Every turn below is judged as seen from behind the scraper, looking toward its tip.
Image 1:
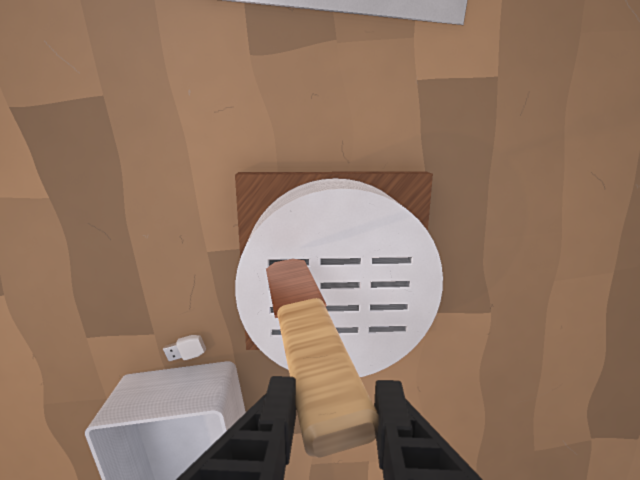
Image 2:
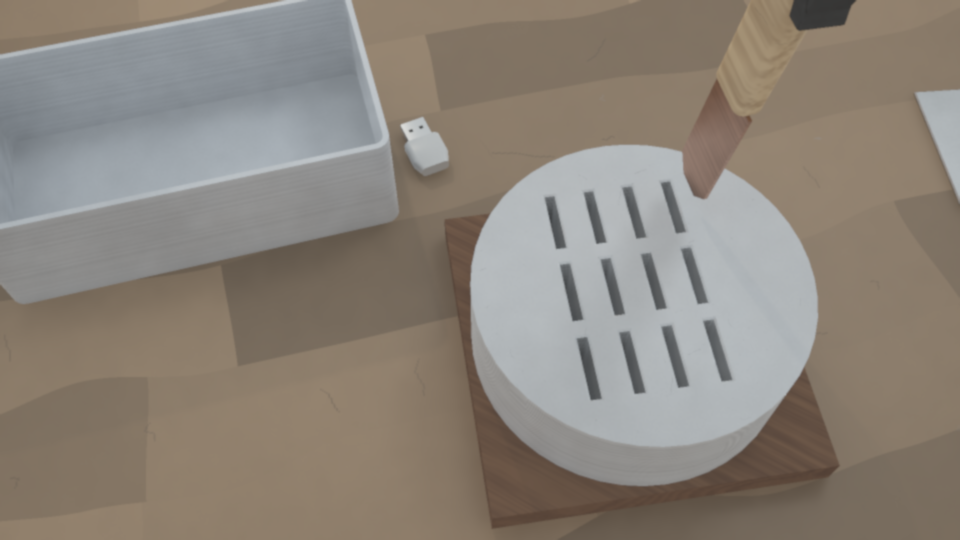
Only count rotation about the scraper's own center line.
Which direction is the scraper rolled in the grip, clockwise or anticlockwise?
Anticlockwise
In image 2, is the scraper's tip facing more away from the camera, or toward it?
Away
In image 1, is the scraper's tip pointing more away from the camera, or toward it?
Away
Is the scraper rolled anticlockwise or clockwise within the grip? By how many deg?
Anticlockwise, 9°
